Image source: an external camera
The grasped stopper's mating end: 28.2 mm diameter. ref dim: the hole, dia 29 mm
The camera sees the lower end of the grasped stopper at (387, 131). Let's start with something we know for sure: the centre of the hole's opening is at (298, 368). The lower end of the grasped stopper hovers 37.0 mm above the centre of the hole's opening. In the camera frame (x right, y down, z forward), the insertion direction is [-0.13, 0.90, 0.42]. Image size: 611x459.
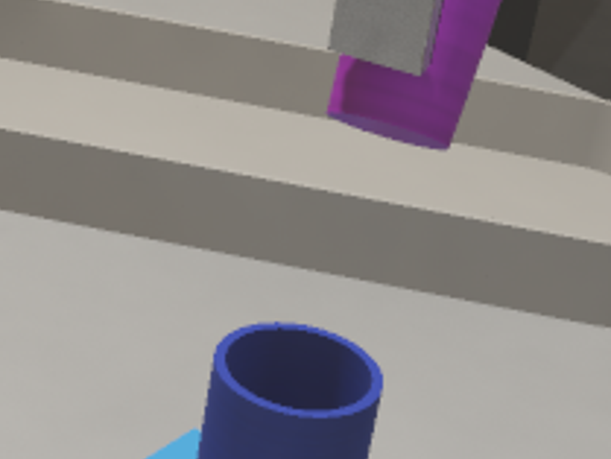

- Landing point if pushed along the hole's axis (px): (356, 287)
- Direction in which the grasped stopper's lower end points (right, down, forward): [-0.29, 0.95, -0.09]
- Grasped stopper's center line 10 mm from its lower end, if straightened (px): (396, 86)
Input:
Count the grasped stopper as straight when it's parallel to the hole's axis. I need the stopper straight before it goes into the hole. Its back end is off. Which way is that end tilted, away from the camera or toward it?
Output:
Away from the camera.
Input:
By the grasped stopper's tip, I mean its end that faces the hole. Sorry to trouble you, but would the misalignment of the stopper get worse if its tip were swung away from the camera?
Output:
No
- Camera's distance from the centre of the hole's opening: 37.8 cm
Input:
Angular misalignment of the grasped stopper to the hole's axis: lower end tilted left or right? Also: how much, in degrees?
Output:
Left, 6°
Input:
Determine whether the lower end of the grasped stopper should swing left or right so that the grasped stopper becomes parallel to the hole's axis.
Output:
Right
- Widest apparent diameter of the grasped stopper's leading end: 127 px
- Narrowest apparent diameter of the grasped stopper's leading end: 14 px
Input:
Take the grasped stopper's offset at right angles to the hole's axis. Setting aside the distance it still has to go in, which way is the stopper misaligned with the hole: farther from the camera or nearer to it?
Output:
Farther
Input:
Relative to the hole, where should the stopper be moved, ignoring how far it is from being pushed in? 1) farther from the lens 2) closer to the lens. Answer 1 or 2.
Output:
2
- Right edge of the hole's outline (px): (371, 383)
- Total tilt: 31°
